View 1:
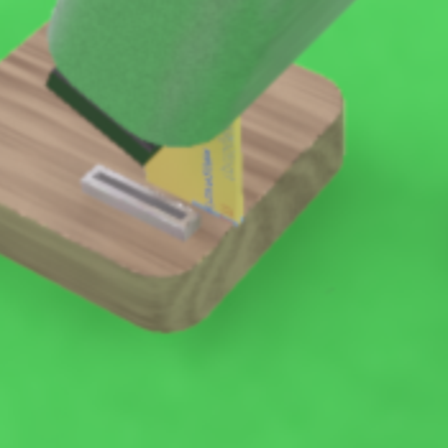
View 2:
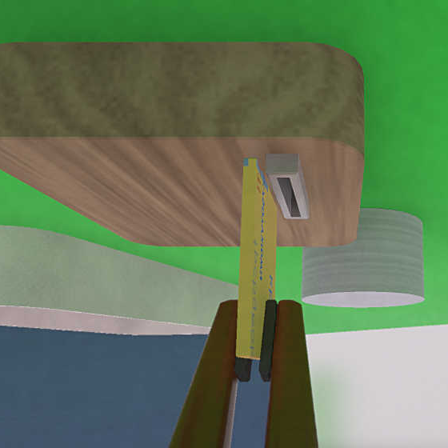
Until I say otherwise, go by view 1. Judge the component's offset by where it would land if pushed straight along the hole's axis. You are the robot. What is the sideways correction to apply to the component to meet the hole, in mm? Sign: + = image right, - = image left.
-11.4 mm

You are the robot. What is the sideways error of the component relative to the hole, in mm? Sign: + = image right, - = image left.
+11.4 mm

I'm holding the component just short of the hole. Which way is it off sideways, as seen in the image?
Right.

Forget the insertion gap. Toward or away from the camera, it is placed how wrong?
Too much toward the camera

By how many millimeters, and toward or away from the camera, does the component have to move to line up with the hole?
4.7 mm away from the camera.
